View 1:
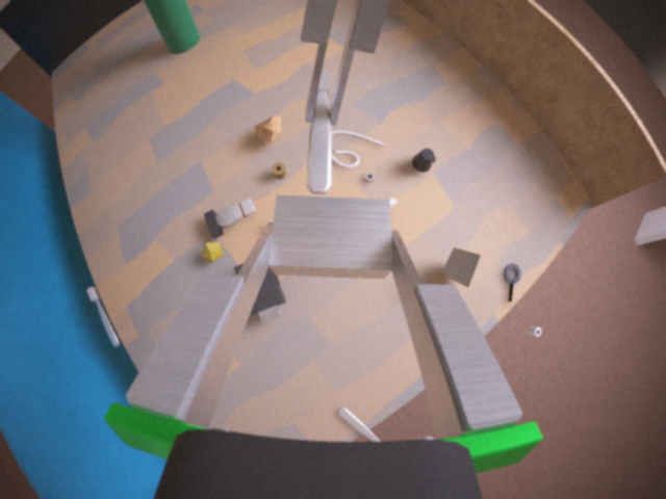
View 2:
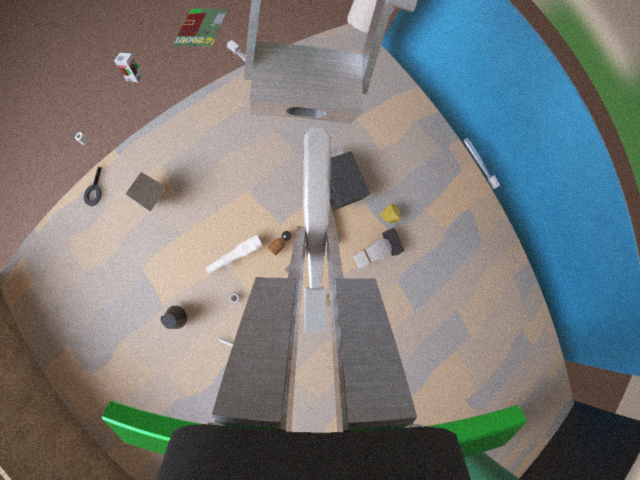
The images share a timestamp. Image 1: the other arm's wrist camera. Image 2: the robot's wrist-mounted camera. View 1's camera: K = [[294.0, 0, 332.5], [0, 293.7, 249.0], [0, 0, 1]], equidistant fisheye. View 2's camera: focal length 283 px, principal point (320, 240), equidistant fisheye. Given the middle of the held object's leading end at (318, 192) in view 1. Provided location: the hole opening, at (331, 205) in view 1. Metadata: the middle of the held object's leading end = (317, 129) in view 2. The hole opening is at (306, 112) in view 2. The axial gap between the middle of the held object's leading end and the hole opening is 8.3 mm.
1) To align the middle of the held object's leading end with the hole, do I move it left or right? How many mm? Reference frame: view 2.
Left, 6.7 mm
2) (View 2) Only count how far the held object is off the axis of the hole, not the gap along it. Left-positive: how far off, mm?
-6.7 mm
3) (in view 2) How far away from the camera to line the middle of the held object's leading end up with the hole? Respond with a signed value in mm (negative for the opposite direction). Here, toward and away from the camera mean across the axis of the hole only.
-2.9
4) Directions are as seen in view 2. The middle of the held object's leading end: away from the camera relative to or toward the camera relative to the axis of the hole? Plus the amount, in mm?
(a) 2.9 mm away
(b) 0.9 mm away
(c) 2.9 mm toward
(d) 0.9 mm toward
a
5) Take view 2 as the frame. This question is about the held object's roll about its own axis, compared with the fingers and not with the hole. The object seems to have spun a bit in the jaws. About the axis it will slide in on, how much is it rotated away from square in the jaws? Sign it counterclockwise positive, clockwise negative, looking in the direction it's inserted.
-10°
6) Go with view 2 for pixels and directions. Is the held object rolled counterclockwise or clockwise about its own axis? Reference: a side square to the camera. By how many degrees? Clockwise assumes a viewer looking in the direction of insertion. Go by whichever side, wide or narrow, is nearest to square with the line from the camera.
Clockwise, 10°
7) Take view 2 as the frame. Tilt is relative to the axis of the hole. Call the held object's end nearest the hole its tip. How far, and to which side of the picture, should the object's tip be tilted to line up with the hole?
2° to the right
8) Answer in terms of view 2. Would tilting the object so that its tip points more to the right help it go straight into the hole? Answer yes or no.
yes
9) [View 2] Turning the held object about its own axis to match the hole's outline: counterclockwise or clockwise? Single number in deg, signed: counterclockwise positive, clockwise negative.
0
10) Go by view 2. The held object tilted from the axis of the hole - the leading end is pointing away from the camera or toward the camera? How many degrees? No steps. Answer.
Toward, 2°
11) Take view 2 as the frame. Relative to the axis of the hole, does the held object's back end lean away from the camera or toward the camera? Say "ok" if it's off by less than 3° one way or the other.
ok
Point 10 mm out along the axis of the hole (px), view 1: (331, 189)
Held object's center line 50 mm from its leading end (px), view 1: (320, 126)
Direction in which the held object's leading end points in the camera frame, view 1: [0.00, 0.95, -0.32]
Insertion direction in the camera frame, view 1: [-0.03, 0.95, -0.30]
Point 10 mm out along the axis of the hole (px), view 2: (305, 129)
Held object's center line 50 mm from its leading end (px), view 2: (316, 221)
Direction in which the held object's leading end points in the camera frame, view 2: [0.01, -1.00, -0.08]
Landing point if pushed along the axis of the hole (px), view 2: (318, 115)
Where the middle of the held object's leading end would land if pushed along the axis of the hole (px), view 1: (317, 206)
